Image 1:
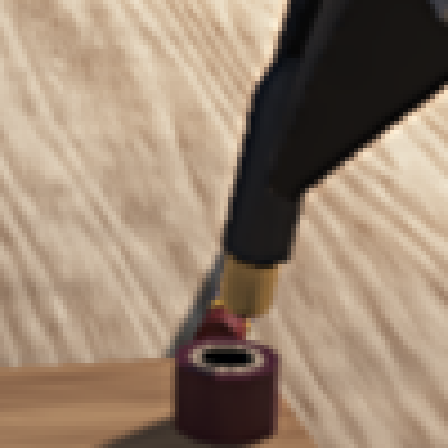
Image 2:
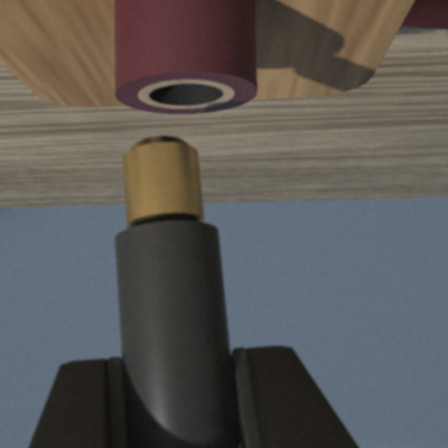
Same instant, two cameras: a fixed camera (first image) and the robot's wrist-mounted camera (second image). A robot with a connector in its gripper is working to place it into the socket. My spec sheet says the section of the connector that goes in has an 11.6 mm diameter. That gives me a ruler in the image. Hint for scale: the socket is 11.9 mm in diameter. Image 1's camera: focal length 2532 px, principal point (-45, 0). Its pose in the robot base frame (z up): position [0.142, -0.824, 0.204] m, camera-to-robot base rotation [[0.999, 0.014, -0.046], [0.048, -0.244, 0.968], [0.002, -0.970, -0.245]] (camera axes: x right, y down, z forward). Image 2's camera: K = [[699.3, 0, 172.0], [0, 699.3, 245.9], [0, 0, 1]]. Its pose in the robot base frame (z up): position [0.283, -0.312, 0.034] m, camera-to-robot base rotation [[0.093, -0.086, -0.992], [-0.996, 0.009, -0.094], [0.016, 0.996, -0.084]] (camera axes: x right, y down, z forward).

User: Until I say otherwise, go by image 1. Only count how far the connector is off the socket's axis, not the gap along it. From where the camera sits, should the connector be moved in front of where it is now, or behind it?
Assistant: in front
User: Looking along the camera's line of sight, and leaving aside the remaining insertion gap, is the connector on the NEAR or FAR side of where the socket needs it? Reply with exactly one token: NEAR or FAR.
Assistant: FAR
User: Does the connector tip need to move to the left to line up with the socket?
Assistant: Yes
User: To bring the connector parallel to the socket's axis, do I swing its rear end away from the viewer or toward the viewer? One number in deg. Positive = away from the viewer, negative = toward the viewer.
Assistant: 2.1
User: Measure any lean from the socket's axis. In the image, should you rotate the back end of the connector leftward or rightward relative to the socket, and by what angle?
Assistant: Leftward, 9.5°
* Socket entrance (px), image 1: (227, 357)
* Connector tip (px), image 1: (243, 309)
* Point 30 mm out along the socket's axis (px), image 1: (231, 222)
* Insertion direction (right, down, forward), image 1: [0.00, 0.97, 0.24]
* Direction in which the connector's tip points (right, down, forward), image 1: [-0.16, 0.94, 0.30]
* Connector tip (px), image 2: (159, 146)
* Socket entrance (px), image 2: (186, 95)
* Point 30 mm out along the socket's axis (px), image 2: (189, 285)
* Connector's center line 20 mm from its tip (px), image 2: (169, 275)
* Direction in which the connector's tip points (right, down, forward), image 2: [-0.08, -0.97, 0.24]
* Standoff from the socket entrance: 9.0 mm
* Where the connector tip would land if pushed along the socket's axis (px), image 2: (158, 88)
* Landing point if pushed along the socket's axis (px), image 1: (241, 350)
